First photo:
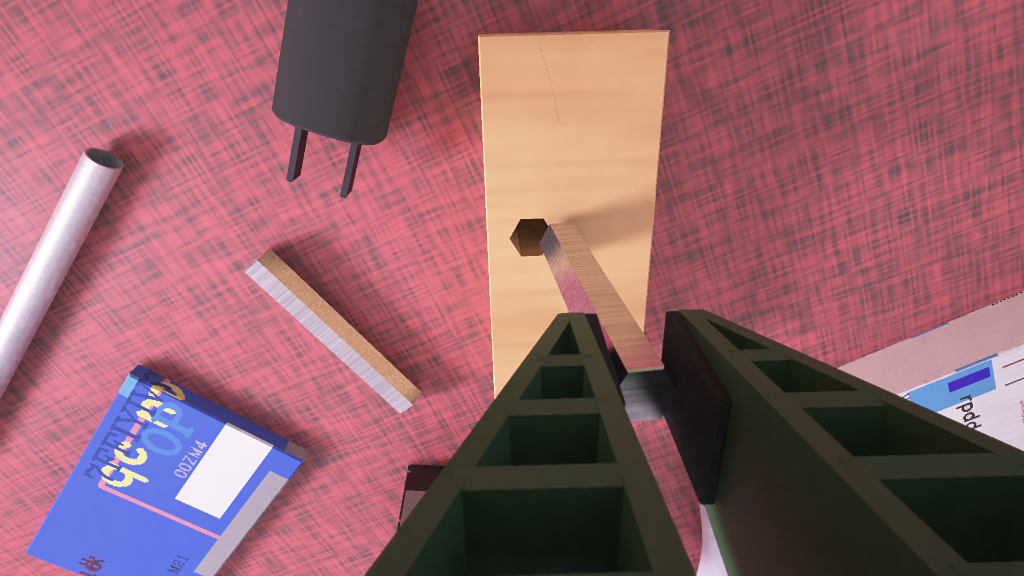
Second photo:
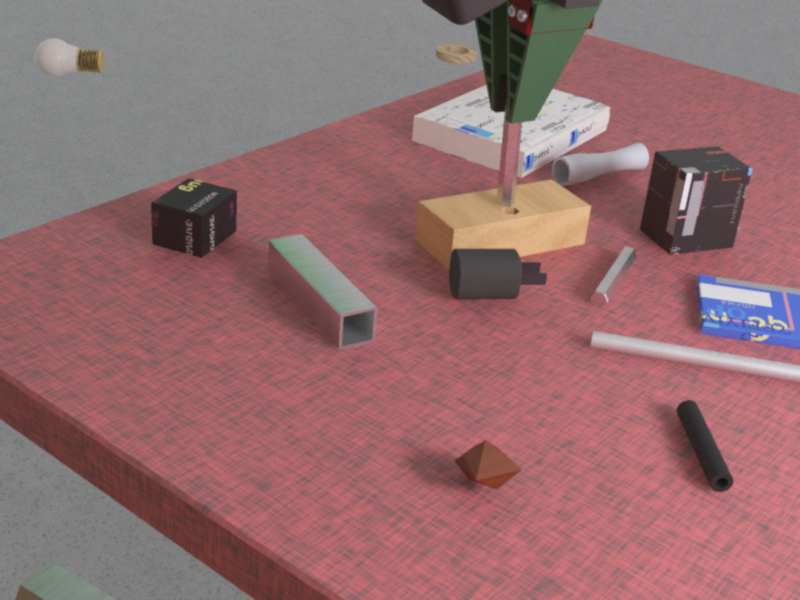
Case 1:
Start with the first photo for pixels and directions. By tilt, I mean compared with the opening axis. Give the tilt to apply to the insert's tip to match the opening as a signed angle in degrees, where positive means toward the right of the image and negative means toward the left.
+3°

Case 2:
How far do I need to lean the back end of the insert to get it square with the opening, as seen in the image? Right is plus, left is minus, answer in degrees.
-3°

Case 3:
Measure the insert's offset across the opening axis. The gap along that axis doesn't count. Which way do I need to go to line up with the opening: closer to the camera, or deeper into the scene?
Closer to the camera.

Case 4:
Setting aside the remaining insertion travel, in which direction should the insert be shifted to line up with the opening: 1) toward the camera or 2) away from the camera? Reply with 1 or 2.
1

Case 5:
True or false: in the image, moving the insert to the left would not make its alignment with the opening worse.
True
